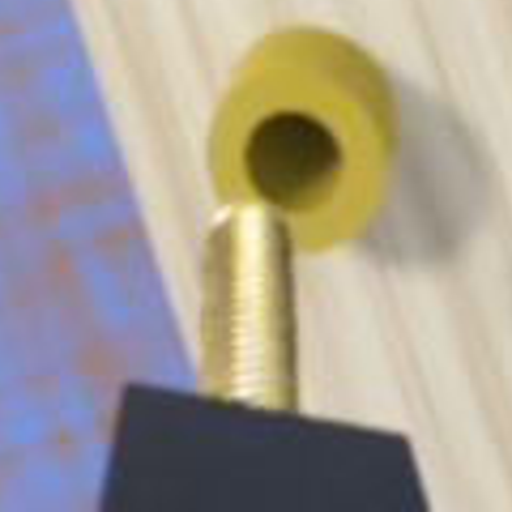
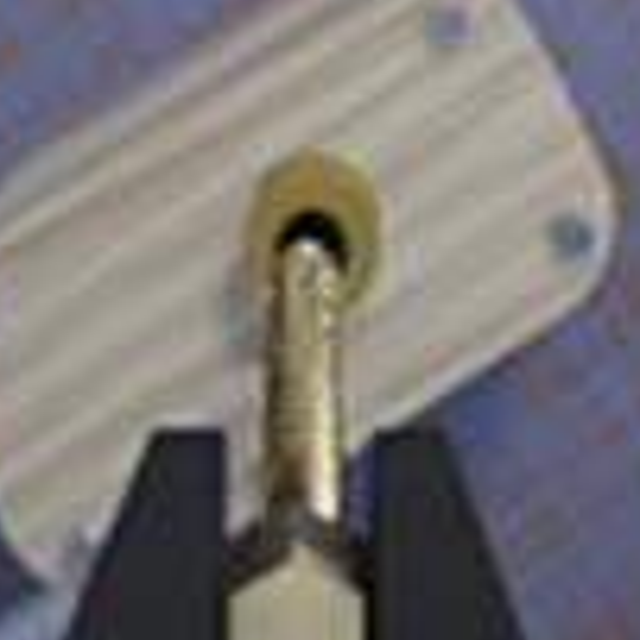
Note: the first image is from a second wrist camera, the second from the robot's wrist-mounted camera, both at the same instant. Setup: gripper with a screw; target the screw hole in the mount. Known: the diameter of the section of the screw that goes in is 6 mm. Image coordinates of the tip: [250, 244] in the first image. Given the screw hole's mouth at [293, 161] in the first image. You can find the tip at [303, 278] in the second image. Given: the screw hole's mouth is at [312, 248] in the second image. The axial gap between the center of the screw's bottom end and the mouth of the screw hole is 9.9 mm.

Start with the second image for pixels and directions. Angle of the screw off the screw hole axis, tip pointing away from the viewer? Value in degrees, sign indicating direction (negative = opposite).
-11
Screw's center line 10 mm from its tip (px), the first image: [249, 341]
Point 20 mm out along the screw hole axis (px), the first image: [236, 329]
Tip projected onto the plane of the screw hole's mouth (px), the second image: [304, 236]
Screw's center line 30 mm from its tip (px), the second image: [298, 532]
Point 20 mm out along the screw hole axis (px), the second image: [309, 341]

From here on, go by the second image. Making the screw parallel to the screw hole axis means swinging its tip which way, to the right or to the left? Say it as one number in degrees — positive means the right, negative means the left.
+1

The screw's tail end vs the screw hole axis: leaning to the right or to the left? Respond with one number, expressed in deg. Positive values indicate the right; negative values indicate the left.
+1

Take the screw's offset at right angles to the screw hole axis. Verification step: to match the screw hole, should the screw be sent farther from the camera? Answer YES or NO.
YES

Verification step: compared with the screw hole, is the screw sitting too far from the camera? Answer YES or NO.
NO
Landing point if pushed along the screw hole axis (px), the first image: [277, 167]
